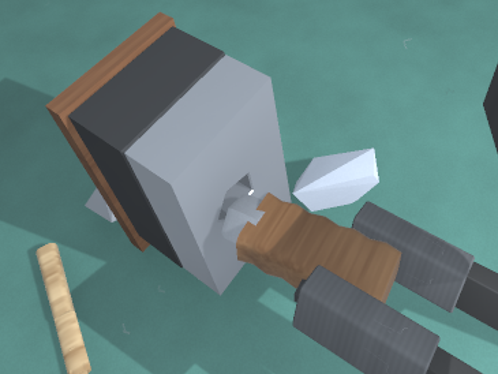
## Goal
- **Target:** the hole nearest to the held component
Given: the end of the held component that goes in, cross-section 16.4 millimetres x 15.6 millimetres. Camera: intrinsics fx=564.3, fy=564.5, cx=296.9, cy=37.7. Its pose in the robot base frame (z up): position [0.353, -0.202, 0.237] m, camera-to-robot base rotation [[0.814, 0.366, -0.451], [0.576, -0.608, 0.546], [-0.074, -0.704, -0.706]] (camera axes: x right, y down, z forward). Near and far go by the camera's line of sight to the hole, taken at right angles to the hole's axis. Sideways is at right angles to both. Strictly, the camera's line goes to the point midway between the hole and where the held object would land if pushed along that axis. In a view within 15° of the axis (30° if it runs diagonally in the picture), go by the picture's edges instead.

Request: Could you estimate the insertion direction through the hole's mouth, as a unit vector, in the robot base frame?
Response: [-1.00, 0.00, 0.00]

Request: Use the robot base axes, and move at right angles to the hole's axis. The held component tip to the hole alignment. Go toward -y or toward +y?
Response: +y

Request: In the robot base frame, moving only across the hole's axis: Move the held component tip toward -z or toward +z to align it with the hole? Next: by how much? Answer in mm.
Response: -z, 2.6 mm

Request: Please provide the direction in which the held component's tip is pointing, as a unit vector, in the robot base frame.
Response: [-0.99, -0.15, 0.00]

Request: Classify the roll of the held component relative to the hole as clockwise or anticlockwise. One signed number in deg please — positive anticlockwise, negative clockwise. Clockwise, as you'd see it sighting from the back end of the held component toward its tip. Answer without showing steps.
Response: -10

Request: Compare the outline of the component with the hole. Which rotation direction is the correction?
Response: Counterclockwise

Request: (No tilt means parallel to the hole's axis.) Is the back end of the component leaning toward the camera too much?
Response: No

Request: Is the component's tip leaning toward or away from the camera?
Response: It's leaning toward the camera.

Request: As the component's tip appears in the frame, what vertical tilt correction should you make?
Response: Tip tilted up

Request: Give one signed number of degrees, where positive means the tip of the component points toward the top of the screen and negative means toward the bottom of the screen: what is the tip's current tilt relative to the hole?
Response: -8

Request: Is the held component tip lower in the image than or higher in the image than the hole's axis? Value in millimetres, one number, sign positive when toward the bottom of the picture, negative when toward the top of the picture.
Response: +5.3

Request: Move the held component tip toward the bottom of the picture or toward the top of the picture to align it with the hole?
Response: Up

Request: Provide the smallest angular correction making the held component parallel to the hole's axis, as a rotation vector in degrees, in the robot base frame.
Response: [0, 0, -8]

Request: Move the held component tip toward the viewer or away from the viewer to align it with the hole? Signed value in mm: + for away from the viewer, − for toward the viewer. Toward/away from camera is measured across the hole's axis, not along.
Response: +4.5

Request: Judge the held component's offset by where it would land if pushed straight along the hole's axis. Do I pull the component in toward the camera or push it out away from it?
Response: Push it out away from the camera, 4.5 mm.

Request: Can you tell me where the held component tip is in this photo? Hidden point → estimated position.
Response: x=233, y=216

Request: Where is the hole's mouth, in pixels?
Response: x=236, y=199

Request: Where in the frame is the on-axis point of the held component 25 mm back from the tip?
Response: x=298, y=246

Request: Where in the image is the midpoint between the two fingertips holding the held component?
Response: x=332, y=258

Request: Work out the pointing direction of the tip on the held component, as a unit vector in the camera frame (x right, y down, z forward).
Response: [-0.89, -0.27, 0.37]

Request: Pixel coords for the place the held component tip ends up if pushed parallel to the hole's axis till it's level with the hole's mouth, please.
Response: x=223, y=209
